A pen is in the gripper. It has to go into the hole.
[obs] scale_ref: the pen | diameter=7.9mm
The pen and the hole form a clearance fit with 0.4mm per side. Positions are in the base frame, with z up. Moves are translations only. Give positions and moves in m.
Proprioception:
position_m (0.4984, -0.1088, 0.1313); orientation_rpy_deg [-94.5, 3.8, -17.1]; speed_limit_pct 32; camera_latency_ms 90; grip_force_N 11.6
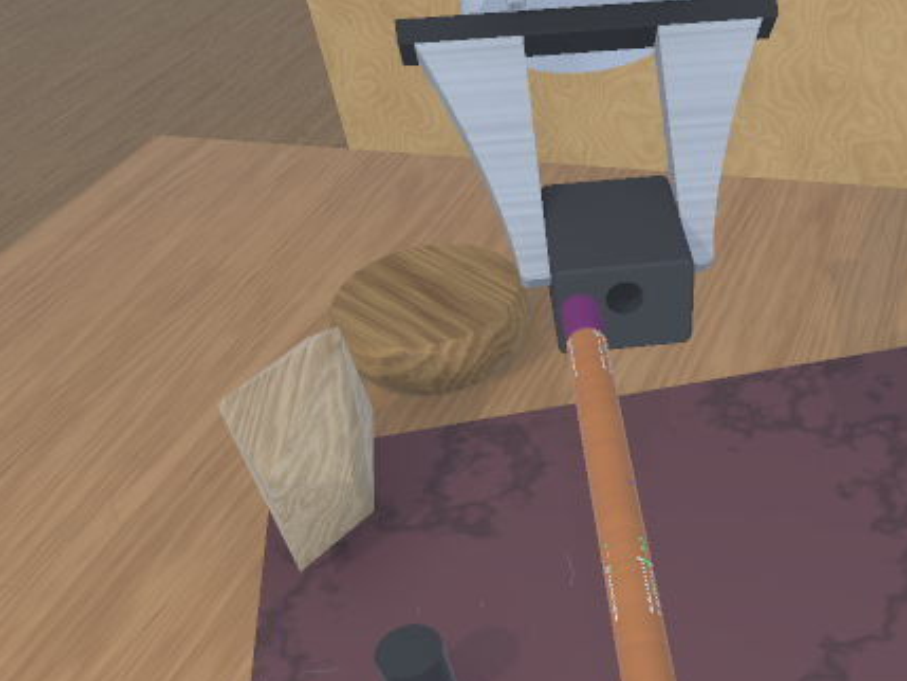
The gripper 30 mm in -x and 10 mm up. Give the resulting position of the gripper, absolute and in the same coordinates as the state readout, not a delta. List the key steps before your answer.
Now at (0.4984, -0.1088, 0.1313)
Move by (-0.0300, 0.0000, 0.0100)
x: 0.4984 - 0.0300 = 0.4684
y: -0.1088 + 0.0000 = -0.1088
z: 0.1313 + 0.0100 = 0.1413
=> (0.4684, -0.1088, 0.1413)

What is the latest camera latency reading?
90 ms
